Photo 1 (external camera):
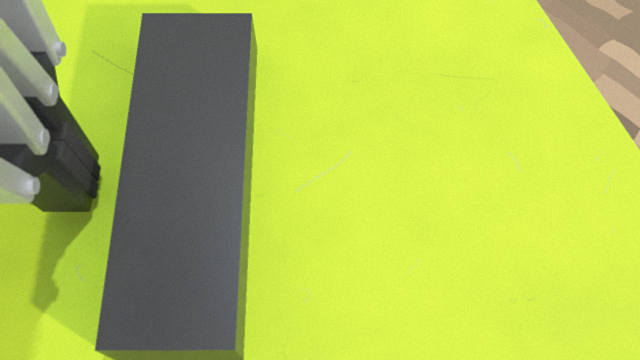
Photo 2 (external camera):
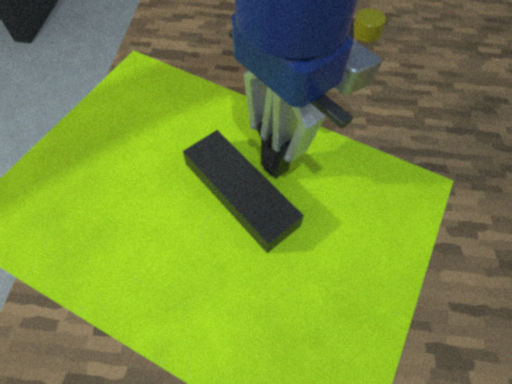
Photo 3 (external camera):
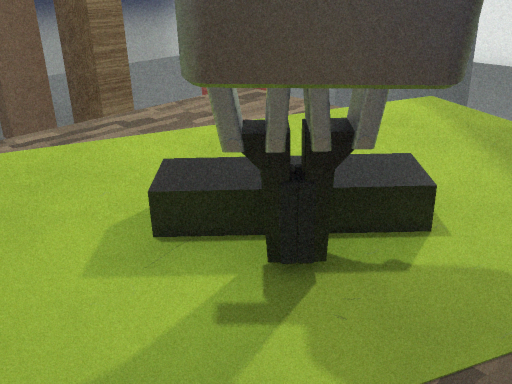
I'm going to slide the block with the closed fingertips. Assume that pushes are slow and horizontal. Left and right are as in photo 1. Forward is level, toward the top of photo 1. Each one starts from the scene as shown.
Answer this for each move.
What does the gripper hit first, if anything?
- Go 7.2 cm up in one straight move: Nothing
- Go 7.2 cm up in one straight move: Nothing
